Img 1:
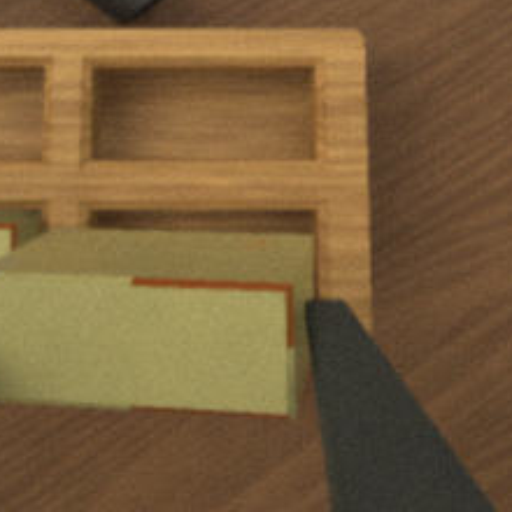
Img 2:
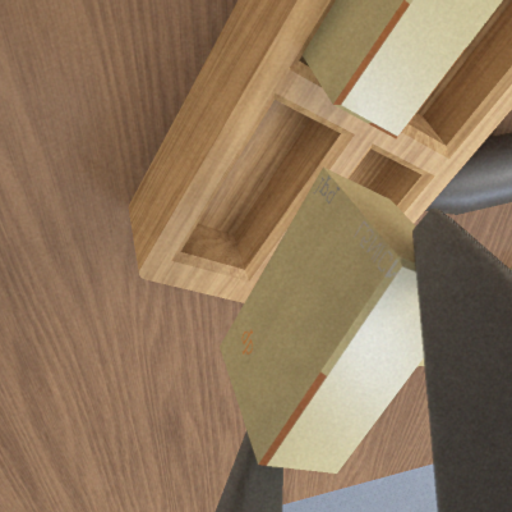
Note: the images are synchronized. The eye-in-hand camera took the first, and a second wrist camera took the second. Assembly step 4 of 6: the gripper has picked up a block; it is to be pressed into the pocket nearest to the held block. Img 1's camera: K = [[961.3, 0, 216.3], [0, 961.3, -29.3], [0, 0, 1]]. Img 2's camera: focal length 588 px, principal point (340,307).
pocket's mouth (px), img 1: (203,260)
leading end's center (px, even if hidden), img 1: (181,282)
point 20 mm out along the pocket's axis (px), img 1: (201,275)
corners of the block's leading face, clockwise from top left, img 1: (61,232), (307,239), (308,335), (60,324)
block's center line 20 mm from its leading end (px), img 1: (153,314)
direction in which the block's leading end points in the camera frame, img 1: [0.17, 0.08, 0.98]
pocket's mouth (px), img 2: (260,199)
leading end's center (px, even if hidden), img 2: (301,272)
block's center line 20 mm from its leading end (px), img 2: (334,329)
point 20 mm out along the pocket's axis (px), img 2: (281,253)
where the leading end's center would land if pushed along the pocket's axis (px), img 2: (267,189)
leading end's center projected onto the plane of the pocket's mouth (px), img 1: (187,258)
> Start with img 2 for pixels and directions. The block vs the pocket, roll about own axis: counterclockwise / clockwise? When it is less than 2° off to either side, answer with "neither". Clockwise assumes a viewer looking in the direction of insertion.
neither
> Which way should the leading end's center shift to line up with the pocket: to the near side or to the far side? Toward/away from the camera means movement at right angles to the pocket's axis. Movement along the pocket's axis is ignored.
far side
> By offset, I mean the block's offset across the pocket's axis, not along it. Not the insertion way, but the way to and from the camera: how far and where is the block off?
2 mm too close to the camera
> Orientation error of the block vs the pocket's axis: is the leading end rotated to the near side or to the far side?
far side
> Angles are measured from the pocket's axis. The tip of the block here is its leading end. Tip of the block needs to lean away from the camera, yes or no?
No
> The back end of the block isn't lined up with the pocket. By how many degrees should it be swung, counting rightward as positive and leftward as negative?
-5°
